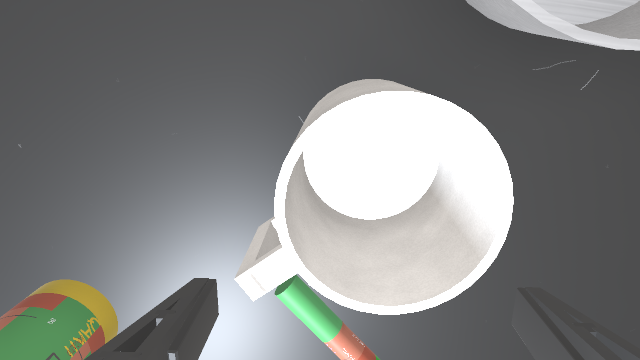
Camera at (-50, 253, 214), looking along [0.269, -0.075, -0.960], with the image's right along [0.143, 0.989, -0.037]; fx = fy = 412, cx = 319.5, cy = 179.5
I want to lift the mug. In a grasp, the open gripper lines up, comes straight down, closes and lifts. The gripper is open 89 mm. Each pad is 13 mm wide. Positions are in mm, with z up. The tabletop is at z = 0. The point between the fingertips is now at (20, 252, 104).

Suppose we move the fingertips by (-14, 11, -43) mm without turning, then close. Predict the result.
It's held firmly, and lifts cleanly.

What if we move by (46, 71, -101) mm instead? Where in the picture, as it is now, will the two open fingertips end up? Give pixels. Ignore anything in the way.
(409, 257) and (571, 261)
